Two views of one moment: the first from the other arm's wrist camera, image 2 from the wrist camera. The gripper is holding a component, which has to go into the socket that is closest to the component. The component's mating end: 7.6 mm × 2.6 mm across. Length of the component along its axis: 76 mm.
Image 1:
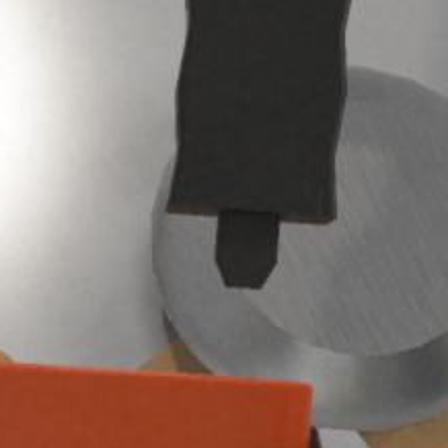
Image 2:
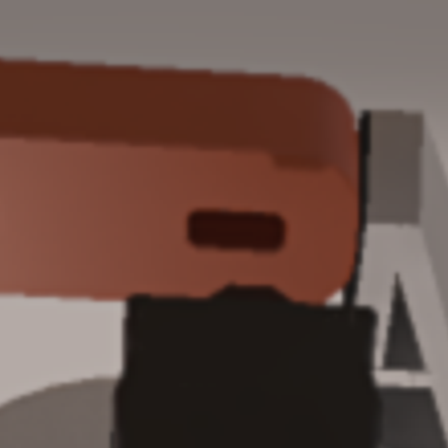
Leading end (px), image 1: (243, 288)
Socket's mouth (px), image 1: (223, 377)
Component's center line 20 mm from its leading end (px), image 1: (256, 126)
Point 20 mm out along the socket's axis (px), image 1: (234, 215)
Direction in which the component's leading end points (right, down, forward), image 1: [-0.08, 1.00, 0.01]
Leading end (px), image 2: (250, 292)
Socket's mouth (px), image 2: (235, 231)
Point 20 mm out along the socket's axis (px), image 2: (226, 345)
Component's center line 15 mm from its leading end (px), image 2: (248, 380)
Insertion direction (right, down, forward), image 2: [0.05, -0.57, 0.82]
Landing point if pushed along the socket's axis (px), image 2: (254, 231)
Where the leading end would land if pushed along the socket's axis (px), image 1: (236, 378)

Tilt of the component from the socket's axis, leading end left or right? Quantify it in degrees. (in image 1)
Left, 1°

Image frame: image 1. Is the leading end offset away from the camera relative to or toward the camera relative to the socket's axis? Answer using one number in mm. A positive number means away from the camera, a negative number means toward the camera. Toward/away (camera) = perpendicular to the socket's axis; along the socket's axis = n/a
0.3

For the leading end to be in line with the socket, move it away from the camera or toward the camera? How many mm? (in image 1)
Toward, 0.3 mm

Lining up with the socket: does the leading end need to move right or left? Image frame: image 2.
Left

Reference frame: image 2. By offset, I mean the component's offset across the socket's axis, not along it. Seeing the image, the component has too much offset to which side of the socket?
The right
